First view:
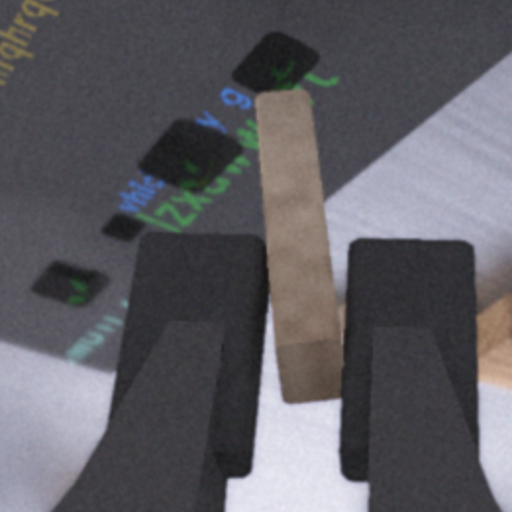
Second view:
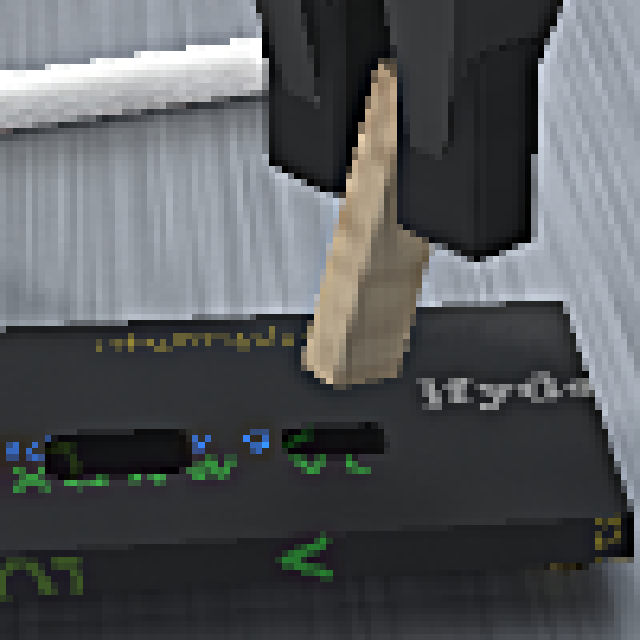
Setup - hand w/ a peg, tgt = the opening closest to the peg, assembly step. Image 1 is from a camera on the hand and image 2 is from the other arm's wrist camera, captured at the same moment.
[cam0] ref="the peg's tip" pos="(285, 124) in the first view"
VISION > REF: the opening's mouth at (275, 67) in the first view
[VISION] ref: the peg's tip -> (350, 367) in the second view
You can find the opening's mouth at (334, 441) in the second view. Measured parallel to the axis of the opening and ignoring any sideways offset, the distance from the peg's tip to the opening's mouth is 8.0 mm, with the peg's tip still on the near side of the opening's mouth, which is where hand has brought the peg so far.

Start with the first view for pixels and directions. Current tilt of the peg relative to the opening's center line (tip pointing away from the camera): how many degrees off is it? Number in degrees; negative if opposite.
12

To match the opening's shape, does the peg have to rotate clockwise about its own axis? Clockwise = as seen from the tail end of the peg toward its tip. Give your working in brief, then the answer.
Across its tip, its midline runs from (259, 127) to (311, 122)
Matched to the opening, that would run from (262, 114) to (307, 134)
So it's rolled about 36° anticlockwise
So: yes

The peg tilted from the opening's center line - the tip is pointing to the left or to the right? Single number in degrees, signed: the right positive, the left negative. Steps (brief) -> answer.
Tip at (285, 124)
20 mm back along its center line: (301, 278)
If it were straight, that would be at (264, 303)
The difference has a component of 32.8 px to the right
At about 11.62 px/mm, that's 32.8 / 11.62 = 2.8 mm
Its tail end leans asin(2.8 / 20) = 8° that way, so its tip points to the left
So: -8

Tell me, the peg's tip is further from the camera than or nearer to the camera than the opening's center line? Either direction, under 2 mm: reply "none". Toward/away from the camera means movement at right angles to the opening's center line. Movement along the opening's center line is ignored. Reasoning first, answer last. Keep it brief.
The first view: tip at (285, 124), opening at (275, 67)
The second view: tip at (350, 367), opening at (334, 441)
Let g be the gap along the axis, d the offset away from the first view's camera, and s the offset to the right in the first view
s ≈ 1.8 mm
In the first view it looks 5.3 mm out along the axis: 0.74 g + 0.67 d - 0.01 s = 5.3
In the second view it looks 6.6 mm out along the axis: 0.89 g - 0.23 d - 0.4 s = 6.6
Solving: g = 8.0 mm, d = -0.9 mm
So: none
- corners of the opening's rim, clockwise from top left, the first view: (272, 26), (326, 55), (277, 103), (226, 78)
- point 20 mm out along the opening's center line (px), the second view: (329, 241)
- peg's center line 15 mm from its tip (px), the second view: (388, 221)
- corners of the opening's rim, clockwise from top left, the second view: (280, 428), (382, 422), (389, 454), (285, 460)
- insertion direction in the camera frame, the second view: [-0.01, 0.88, 0.48]
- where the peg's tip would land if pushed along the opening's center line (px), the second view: (352, 446)
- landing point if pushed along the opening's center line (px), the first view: (292, 63)

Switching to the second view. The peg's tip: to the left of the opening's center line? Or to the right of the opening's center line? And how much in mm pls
right, 1.6 mm

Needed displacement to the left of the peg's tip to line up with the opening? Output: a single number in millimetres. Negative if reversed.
1.6
